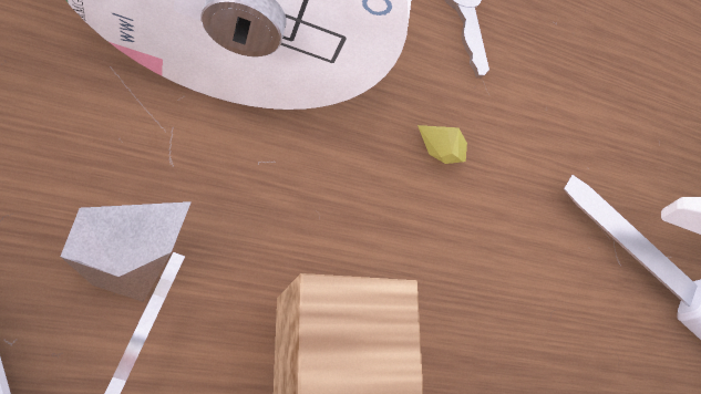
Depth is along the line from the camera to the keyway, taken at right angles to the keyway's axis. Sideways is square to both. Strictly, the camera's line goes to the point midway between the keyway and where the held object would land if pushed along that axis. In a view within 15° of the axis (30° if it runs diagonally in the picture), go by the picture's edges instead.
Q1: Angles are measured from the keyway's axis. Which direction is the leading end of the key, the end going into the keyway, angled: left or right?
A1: right
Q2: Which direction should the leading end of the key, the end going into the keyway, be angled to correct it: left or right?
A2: left
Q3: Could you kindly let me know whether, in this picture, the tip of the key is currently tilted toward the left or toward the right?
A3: The tip is tilted toward the right.
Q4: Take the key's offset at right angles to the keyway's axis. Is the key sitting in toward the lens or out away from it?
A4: out
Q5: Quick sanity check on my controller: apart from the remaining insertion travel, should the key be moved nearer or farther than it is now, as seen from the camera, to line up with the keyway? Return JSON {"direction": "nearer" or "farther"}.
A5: {"direction": "nearer"}
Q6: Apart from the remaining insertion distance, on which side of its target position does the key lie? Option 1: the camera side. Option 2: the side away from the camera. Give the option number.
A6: 2
